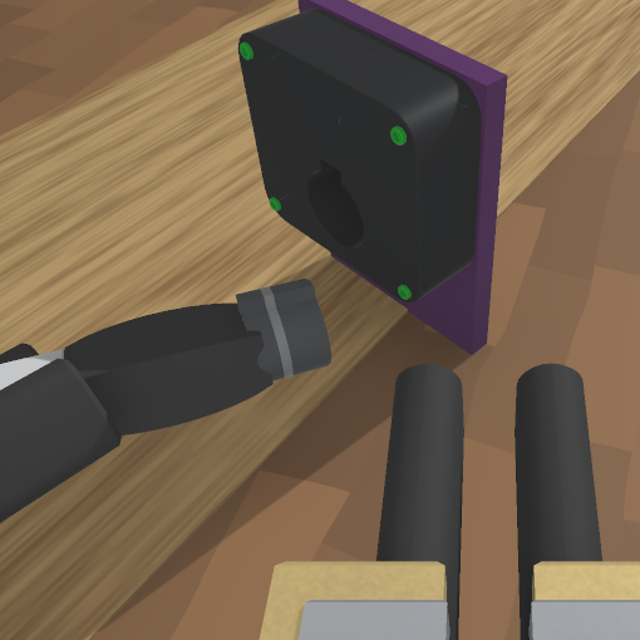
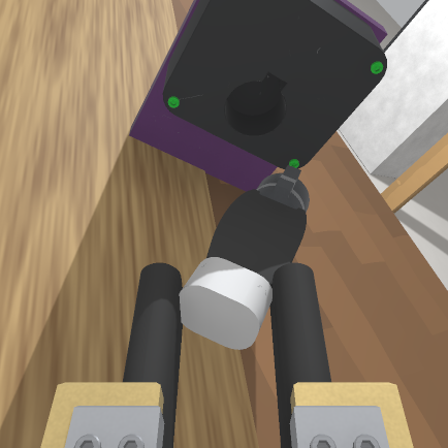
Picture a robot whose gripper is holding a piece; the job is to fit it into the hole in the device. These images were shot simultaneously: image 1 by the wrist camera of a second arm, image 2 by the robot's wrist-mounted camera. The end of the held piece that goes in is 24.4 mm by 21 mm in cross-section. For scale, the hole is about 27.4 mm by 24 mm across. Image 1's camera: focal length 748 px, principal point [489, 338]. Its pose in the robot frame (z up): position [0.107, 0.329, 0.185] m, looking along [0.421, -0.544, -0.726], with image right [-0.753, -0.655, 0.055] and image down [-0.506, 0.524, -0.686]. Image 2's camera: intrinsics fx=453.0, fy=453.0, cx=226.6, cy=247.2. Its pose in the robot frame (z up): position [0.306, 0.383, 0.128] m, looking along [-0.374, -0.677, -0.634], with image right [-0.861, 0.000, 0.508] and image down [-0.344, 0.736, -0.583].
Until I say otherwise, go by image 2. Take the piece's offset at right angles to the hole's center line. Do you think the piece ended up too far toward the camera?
No
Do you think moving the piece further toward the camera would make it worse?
No
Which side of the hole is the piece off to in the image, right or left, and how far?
Right, 7.3 mm
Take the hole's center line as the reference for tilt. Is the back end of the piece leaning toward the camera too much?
Yes
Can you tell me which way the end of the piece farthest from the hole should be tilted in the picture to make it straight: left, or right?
Right
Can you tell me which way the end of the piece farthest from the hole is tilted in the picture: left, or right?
Left
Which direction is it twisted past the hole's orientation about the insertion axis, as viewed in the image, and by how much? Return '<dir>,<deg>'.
counterclockwise,17.7
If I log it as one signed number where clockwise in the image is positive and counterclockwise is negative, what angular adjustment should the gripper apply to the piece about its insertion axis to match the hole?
17.7°
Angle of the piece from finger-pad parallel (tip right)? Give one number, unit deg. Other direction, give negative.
19.6
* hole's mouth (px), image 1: [334, 210]
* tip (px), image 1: [320, 327]
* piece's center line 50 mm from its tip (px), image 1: [122, 378]
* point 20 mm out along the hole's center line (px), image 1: [278, 242]
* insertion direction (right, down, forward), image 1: [0.66, -0.52, 0.54]
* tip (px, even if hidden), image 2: [283, 196]
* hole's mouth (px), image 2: [255, 110]
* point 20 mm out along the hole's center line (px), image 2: [257, 139]
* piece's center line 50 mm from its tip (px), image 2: [244, 267]
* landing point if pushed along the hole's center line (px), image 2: [278, 158]
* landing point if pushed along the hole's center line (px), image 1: [388, 282]
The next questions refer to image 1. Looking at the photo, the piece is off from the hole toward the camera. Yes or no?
Yes
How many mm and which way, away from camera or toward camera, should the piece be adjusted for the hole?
4.1 mm away from the camera.
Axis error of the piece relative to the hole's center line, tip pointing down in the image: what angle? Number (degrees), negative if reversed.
18.2
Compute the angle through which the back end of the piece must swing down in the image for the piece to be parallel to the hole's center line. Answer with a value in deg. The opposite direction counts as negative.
18.2
